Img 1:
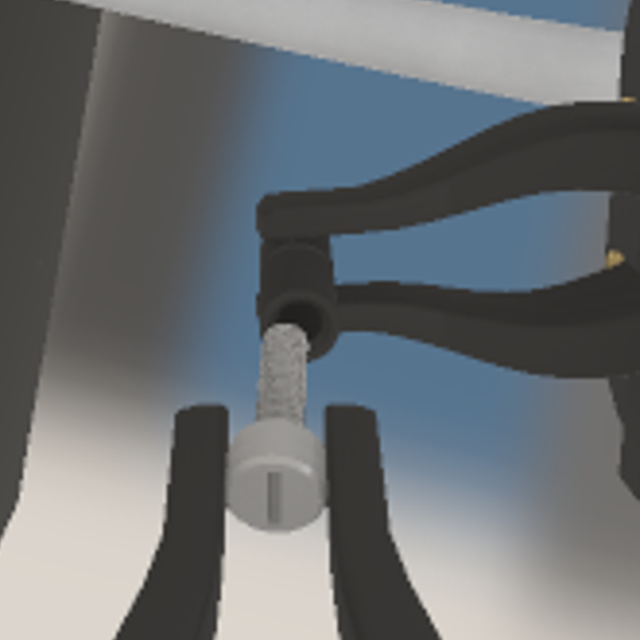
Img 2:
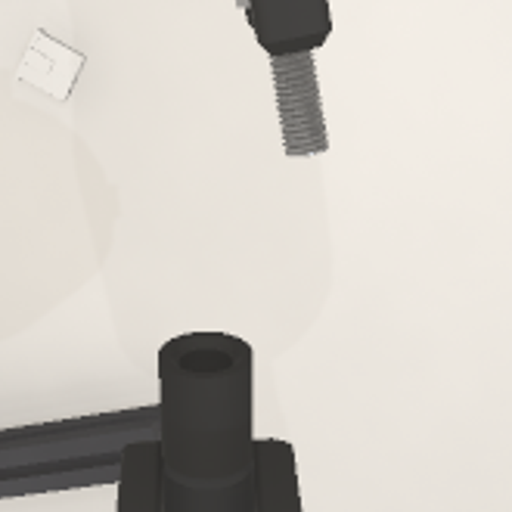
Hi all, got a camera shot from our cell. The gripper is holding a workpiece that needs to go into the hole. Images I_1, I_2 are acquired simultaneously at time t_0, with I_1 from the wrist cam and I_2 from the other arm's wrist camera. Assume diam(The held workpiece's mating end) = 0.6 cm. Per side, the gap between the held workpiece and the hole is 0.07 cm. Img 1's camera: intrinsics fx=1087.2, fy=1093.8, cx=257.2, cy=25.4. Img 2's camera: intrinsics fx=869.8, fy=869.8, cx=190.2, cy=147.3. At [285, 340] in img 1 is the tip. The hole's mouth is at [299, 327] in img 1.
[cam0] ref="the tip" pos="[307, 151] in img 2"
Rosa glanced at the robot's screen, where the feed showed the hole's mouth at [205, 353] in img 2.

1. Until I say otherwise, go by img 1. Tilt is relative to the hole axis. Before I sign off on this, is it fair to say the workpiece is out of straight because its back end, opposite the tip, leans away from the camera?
Yes

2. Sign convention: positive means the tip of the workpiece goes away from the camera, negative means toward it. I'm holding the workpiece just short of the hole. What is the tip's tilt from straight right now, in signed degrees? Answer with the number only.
-9.5

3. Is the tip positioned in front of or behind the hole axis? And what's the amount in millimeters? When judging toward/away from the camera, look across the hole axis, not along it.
in front, 13.8 mm

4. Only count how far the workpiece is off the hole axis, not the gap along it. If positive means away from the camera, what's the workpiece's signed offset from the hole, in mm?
-13.8 mm
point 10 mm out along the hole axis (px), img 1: [301, 361]
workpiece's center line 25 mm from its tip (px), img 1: [274, 494]
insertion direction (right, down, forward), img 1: [0.01, -0.25, 0.97]
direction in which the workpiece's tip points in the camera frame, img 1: [0.07, -0.41, 0.91]
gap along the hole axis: 27.3 mm
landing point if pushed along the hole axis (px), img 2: [304, 342]
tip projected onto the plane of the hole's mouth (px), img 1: [283, 247]

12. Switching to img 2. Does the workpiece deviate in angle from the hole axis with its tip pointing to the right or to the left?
right

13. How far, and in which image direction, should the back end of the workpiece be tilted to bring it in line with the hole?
9.8° to the right

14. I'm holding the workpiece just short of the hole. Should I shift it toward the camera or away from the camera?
I should shift it toward the camera.
